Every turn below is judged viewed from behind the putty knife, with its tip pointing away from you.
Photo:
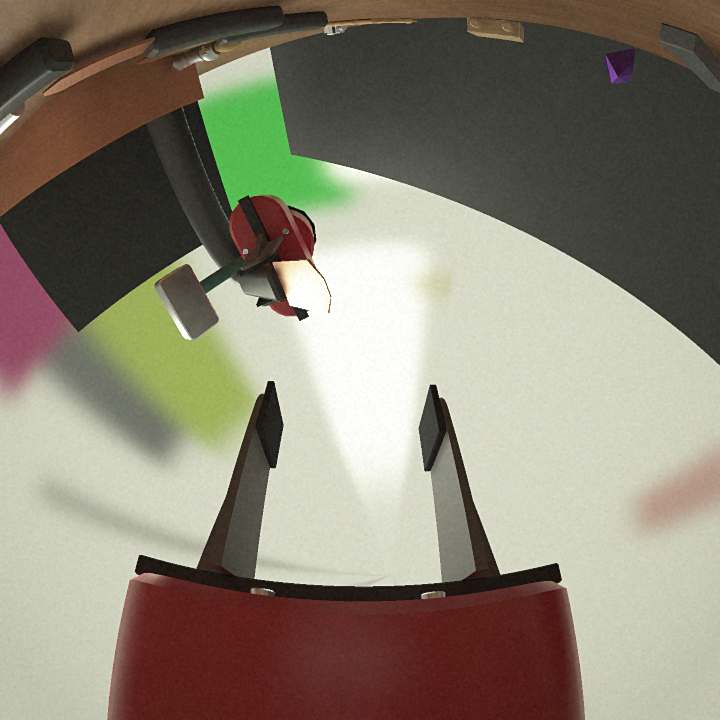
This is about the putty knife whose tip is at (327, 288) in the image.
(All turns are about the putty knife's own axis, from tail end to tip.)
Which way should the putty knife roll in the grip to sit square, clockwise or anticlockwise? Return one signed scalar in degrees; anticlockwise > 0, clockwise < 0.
-5
